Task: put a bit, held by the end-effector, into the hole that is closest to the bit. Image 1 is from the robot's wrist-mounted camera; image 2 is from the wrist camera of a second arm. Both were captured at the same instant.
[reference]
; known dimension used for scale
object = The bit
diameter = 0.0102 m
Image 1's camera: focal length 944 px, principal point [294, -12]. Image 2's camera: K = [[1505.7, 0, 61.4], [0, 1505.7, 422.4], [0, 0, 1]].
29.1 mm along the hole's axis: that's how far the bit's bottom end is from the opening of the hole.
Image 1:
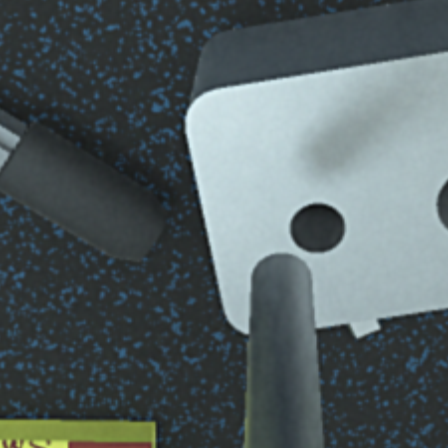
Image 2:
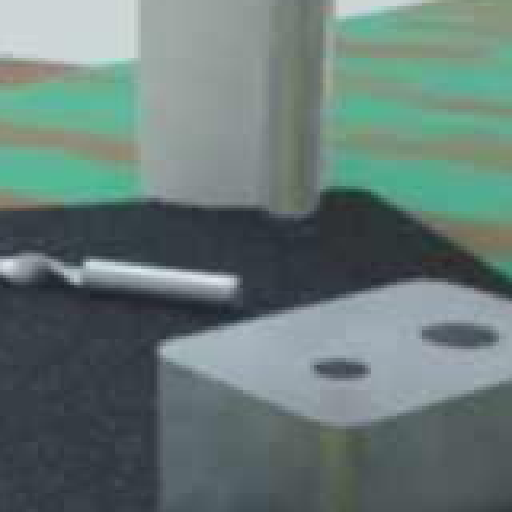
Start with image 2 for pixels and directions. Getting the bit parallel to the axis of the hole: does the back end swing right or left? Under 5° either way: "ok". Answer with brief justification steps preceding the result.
Leading end at [289, 211]
30 mm back along its center line: [294, 41]
If it were straight, that would be at [294, 41]
The difference has a component of 0.5 px right
At about 5.82 px/mm, that's 0.5 / 5.82 = 0.1 mm
Its back end leans asin(0.1 / 30) = 0° that way
So: ok

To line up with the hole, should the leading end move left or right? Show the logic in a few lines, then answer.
Leading end at [289, 211], hole at [341, 369]
Gap along the axis ≈ 29.1 mm
Pushed straight in, it lands at [284, 362]
Its miss has a component of 57.0 px left
Scale that way ≈ 5.42 px/mm
Offset = 57.0 / 5.42 = 10.5 mm
So: right

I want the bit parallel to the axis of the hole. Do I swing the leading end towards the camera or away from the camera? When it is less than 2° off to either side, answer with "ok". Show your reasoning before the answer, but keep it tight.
If it were straight, the bit would be seen about 76° from end-on
It's seen about 76° from end-on
Its back end leans 76 - 76 = 0°
So: ok

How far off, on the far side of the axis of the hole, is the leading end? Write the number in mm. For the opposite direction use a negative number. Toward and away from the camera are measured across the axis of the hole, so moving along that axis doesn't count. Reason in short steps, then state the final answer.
Image 2: leading end at [289, 211], hole at [341, 369]
Image 1: leading end at [281, 276], hole at [317, 228]
Let g be the gap along the axis, d the offset away from image 2's camera, and s the offset to the right in image 2
s ≈ -10.5 mm
In image 2 it looks 28.2 mm out along the axis: 0.94 g + 0.33 d + 0.01 s = 28.2
In image 1 it looks 7.3 mm out along the axis: 0.5 g - 0.68 d + 0.54 s = 7.3
Solving: g = 29.3 mm, d = 2.4 mm
So: 2.4

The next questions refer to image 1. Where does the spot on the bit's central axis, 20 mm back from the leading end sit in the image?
[282, 353]

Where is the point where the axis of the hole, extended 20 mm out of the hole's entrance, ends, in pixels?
[322, 286]

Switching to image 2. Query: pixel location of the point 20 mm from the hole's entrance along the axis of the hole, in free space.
[346, 264]

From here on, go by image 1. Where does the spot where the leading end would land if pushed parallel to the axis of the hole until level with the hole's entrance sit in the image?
[280, 192]

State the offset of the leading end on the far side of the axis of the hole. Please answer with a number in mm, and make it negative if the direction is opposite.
-8.3

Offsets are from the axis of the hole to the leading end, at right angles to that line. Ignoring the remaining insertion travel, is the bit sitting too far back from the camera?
No.
